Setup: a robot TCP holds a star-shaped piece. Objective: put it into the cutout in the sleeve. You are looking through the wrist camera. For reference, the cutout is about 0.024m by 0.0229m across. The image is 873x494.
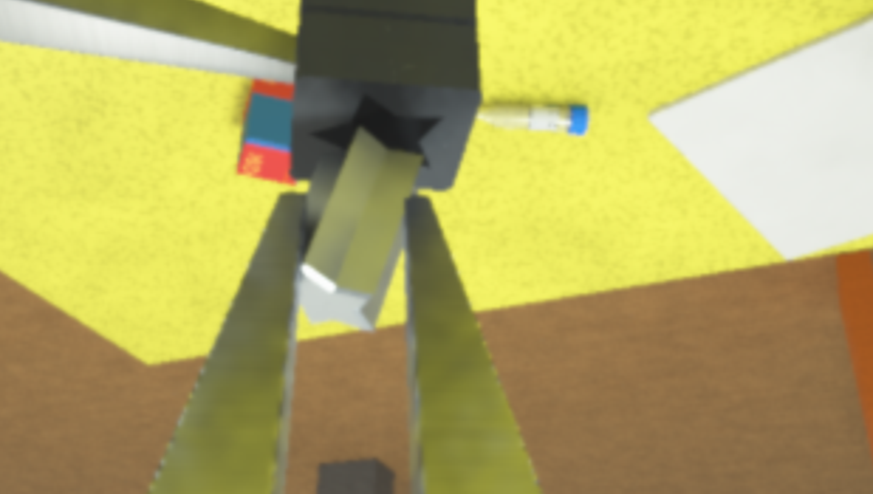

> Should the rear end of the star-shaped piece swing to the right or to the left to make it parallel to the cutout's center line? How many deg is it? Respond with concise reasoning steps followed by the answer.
Tip at (378, 163)
20 mm back along its center line: (342, 256)
If it were straight, that would be at (377, 262)
The difference has a component of 35.0 px to the left
At about 6.08 px/mm, that's 35.0 / 6.08 = 5.8 mm
Its rear end leans asin(5.8 / 20) = 17° that way, so its tip points to the right
=> 17° right

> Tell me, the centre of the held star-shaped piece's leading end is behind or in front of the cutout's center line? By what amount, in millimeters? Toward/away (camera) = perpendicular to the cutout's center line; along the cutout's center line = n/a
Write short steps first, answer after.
Tip at (378, 163), cutout at (379, 139)
Gap along the axis ≈ 3.7 mm
Pushed straight in, it lands at (378, 146)
Its miss has a component of 7.3 px away from the viewer
Scale that way ≈ 3.45 px/mm
Offset = 7.3 / 3.45 = 2.1 mm
=> 2.1 mm behind

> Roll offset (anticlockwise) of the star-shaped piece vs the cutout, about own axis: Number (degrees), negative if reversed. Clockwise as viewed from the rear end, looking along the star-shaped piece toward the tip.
7

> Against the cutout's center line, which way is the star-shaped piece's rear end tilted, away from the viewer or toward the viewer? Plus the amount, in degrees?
2° toward
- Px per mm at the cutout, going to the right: 5.7
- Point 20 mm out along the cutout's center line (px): (379, 237)
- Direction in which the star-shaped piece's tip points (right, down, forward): [0.30, -0.82, 0.49]
